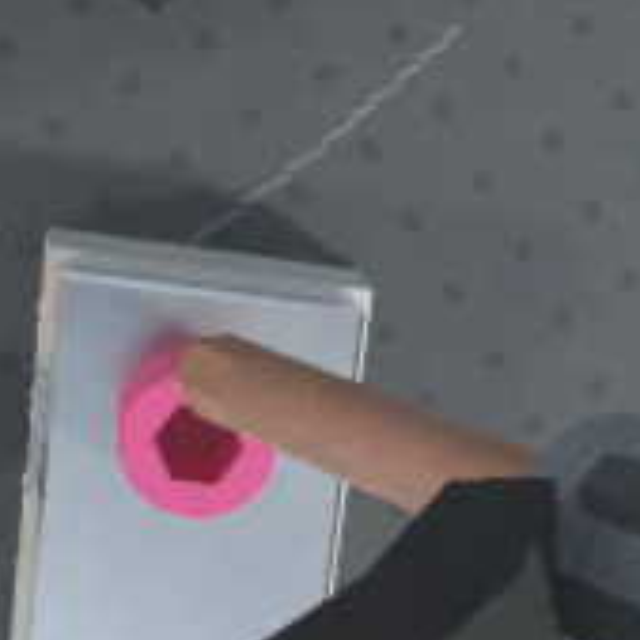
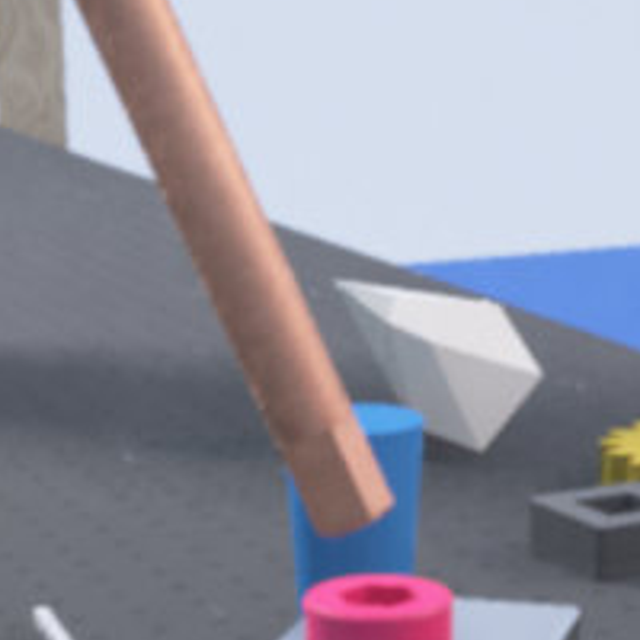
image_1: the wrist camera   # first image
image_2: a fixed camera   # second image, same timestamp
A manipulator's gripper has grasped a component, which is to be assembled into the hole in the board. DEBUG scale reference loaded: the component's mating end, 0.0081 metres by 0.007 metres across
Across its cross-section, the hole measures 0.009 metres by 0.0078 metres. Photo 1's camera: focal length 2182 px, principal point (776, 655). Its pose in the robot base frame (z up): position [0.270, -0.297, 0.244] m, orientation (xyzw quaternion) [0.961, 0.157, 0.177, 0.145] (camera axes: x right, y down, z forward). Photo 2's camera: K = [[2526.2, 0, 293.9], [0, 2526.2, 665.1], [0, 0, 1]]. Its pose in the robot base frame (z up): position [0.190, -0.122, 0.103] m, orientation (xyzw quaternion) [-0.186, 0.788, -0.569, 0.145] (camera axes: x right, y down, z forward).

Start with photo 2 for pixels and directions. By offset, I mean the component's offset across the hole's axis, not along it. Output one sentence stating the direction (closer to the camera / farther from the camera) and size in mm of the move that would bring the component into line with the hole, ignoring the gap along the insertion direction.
Move it 9.2 mm farther from the camera.

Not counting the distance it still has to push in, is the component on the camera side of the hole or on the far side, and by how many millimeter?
On the camera side, 9.2 mm.

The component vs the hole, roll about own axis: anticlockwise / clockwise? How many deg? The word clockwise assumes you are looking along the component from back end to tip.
12 degrees anticlockwise

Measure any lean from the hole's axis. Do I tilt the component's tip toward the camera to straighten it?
No.

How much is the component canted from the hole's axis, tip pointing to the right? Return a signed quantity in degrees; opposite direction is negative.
23

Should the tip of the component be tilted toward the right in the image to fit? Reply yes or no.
no
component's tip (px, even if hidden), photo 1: (211, 372)
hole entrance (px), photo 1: (198, 444)
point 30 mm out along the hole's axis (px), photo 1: (218, 531)
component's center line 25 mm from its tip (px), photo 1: (350, 430)
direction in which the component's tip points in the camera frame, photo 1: [-0.65, -0.29, 0.70]
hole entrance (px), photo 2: (378, 595)
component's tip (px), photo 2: (357, 522)
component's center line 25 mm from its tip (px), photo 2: (251, 287)
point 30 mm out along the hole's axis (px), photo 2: (377, 303)
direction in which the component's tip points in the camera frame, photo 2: [0.41, 0.88, 0.22]
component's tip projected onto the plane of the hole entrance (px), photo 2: (358, 622)
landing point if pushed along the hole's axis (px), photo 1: (204, 349)

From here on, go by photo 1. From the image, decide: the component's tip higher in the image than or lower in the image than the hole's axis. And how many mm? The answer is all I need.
9.4 mm higher

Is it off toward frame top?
Yes
